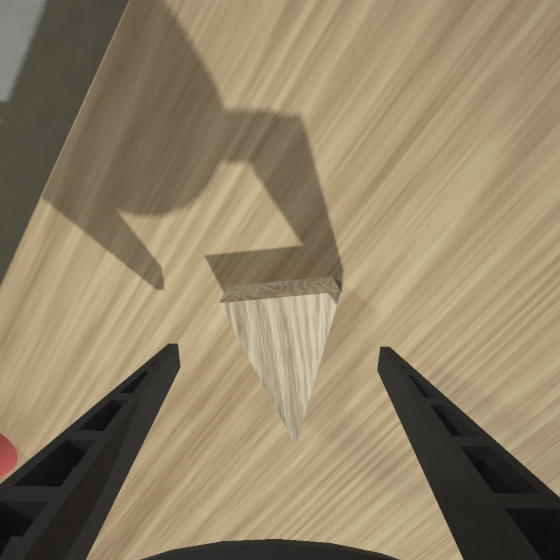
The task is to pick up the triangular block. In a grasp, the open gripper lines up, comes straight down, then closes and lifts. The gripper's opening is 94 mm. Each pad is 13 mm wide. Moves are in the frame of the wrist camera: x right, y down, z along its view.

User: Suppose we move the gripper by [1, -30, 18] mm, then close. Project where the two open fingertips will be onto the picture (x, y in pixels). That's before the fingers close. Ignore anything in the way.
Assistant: [192, 290] and [370, 293]

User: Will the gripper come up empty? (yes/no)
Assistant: no
